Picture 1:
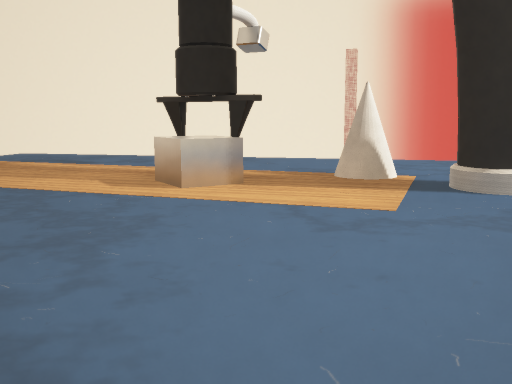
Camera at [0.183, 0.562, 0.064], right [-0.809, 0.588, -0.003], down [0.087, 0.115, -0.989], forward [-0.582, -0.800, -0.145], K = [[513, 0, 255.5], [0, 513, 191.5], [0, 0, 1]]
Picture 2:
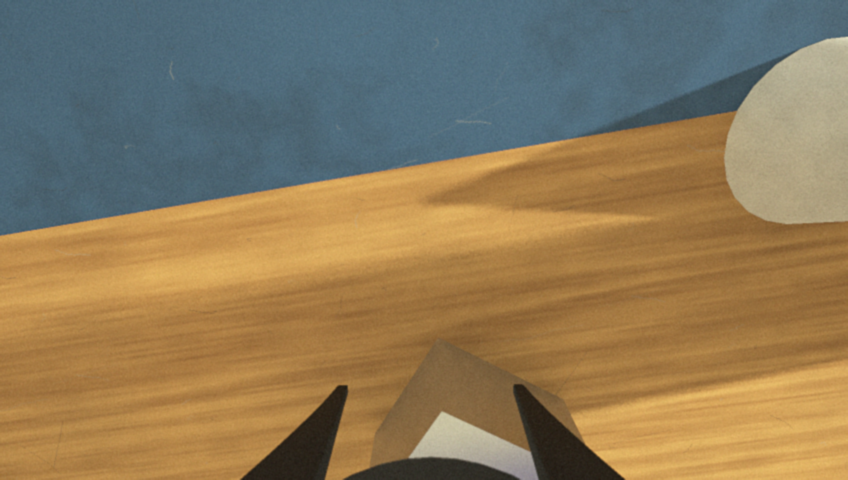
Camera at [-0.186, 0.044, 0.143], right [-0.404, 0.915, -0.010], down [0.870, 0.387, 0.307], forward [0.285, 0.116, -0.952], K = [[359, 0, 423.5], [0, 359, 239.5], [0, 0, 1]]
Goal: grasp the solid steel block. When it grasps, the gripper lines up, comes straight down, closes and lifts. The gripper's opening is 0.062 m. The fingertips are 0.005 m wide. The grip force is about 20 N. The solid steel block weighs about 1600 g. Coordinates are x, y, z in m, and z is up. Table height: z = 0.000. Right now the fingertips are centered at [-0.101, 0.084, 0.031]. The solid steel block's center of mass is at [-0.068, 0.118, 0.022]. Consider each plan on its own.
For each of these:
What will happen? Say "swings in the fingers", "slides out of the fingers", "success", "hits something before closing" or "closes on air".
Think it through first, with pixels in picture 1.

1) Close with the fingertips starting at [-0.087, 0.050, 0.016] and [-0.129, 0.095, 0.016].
Open fingertips: [181, 159] and [235, 160]
Their height above the table: 0.016 m
Way in: clear.
Between the pads: nothing. They close 0.011 m to the side of it.
Answer: closes on air

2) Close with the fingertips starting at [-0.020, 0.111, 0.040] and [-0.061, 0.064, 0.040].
Open fingertips: [148, 143] and [165, 140]
Their height above the table: 0.040 m
Way in: clear.
The fingers overlap it by 0.005 m from their tips.
They meet a corner or a slope.
That's too steep for friction to hold.
Answer: slides out of the fingers
